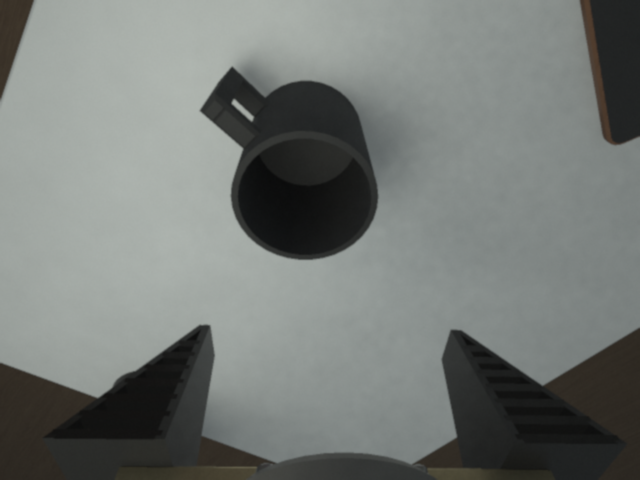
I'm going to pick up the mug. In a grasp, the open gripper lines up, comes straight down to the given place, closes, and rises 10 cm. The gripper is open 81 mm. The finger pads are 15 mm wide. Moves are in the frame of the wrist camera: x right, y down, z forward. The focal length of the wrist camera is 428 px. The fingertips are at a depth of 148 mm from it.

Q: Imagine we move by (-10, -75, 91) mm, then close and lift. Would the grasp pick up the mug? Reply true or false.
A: true

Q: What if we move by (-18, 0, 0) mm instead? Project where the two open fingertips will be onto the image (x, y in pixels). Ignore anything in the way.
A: (160, 340) and (394, 344)

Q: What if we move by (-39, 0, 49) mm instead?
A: (154, 315) and (331, 318)

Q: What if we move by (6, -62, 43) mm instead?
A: (249, 177) and (430, 183)

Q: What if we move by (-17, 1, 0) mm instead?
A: (164, 342) and (398, 346)

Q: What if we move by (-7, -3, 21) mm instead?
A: (208, 319) and (413, 323)

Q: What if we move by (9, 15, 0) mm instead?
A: (238, 384) and (471, 388)

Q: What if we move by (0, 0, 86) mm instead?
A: (252, 303) and (400, 306)

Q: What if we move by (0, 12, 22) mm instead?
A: (226, 358) and (429, 362)
